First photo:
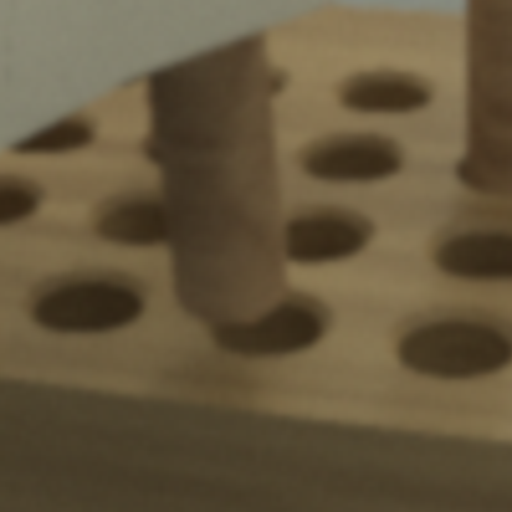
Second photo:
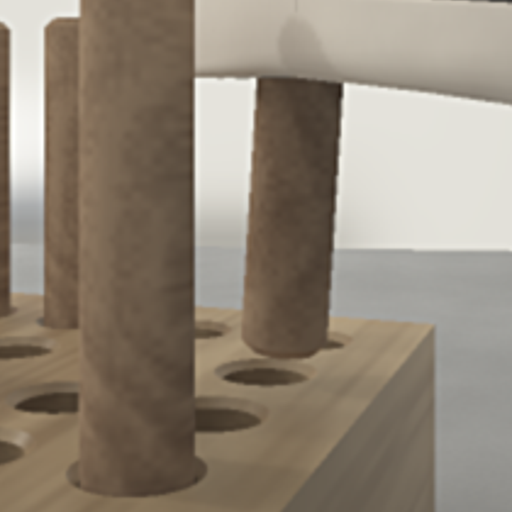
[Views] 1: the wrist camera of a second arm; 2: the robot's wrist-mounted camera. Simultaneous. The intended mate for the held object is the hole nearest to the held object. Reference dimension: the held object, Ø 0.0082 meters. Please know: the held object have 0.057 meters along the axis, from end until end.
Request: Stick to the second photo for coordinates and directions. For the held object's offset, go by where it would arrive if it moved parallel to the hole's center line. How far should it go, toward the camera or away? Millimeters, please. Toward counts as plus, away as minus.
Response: -2.5 mm
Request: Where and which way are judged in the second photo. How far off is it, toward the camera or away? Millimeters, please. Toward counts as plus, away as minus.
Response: +2.5 mm
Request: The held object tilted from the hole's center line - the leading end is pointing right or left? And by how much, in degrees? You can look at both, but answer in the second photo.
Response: 3 degrees left
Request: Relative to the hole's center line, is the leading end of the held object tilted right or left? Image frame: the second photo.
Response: left
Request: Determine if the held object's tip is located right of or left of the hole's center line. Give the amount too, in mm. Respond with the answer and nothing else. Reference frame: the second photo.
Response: 1.7 mm right
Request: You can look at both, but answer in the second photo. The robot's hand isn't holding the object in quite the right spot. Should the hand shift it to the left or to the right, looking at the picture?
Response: It should shift it to the left.
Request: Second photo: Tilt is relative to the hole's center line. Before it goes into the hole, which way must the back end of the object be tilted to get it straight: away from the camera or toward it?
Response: The back end must be tilted 3° away from the camera.
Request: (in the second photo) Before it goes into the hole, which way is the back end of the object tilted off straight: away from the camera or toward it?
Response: The back end is tilted 3° toward the camera.
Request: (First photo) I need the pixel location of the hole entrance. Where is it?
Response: x=266, y=320
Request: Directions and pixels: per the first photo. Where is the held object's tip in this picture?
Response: x=232, y=302
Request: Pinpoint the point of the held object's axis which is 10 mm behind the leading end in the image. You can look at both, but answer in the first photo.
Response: x=220, y=183
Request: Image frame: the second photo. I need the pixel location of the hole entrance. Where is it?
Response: x=265, y=371
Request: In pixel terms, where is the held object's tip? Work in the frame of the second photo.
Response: x=283, y=349
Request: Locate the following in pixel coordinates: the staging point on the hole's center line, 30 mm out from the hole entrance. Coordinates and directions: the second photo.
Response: x=265, y=61
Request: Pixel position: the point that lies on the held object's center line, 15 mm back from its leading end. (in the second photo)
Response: x=293, y=192
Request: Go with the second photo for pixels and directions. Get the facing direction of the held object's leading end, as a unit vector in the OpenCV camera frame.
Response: [-0.06, 1.00, 0.06]
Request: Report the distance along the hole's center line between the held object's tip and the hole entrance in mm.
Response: 2.7 mm
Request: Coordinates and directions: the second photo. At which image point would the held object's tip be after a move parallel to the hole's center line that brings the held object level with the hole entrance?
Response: x=283, y=378
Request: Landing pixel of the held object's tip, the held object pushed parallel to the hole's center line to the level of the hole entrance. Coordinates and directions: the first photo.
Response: x=234, y=334
